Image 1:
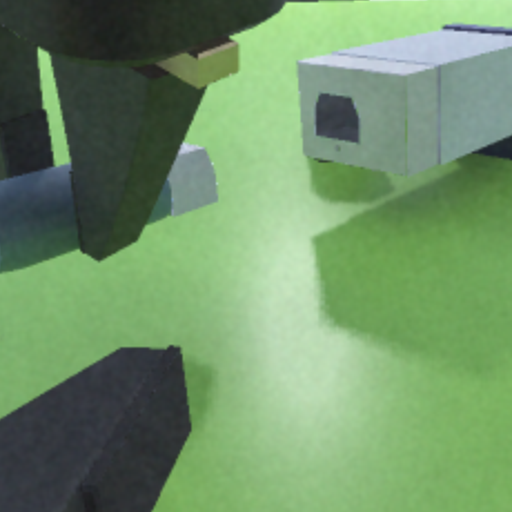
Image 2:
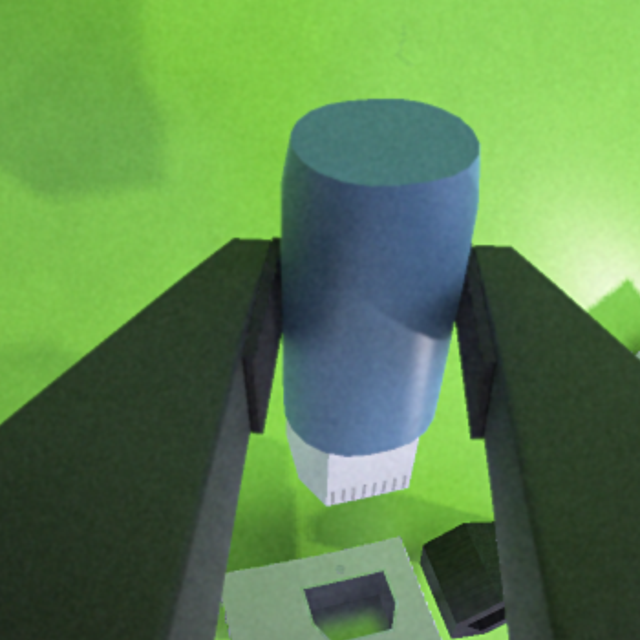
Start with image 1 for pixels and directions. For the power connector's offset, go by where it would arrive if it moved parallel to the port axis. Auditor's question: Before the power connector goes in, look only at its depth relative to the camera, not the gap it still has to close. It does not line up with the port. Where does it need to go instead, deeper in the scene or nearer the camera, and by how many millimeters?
Deeper in the scene, 1.4 mm
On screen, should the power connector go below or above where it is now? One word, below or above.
above
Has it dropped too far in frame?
Yes
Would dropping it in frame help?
No
